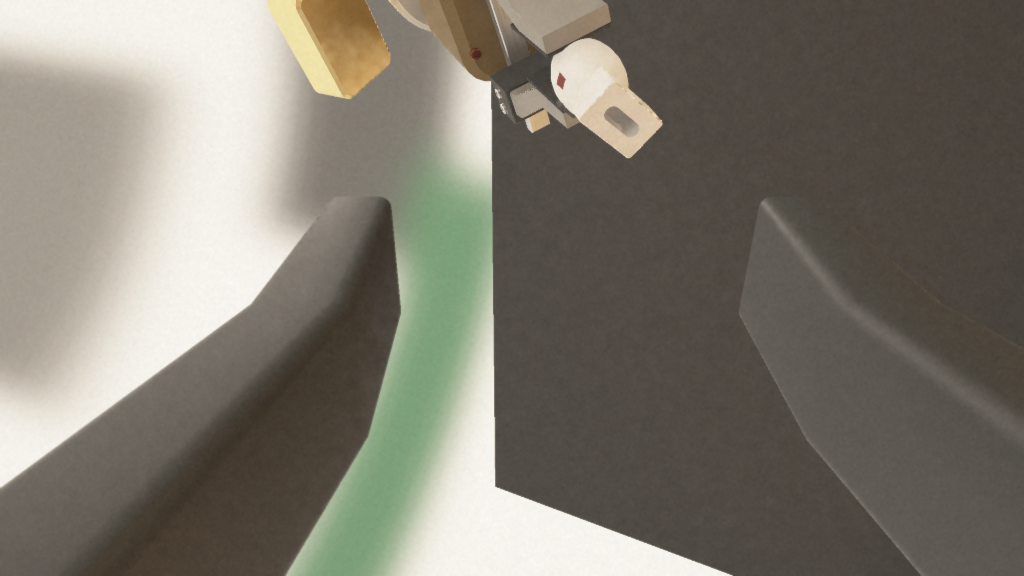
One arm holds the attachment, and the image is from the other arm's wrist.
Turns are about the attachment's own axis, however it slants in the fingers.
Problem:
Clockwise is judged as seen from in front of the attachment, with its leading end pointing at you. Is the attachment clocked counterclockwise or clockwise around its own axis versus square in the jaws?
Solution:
Counterclockwise

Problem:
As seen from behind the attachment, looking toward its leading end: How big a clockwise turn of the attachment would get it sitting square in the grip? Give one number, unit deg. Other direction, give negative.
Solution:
-31
